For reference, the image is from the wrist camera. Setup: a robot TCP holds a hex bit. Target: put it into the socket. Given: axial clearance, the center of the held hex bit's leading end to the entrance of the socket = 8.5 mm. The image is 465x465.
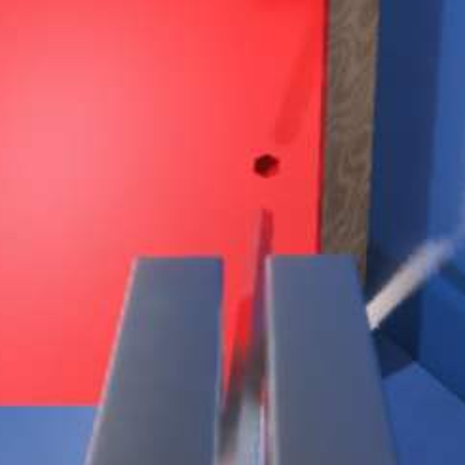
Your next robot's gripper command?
Swing the hex bit's tail end 2° right and 20° away from the camera, pivoting on its tip. Shift the hex bit 0.6 mm right and 2.0 mm towards the camera. Then slide it straight in.
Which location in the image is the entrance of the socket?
[266, 166]
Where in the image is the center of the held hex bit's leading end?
[262, 219]
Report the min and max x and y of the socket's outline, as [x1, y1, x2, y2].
[253, 154, 279, 178]
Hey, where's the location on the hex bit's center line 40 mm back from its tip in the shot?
[244, 393]
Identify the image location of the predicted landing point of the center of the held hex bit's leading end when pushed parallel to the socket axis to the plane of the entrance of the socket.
[262, 177]
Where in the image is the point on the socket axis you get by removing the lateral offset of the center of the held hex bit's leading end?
[266, 207]
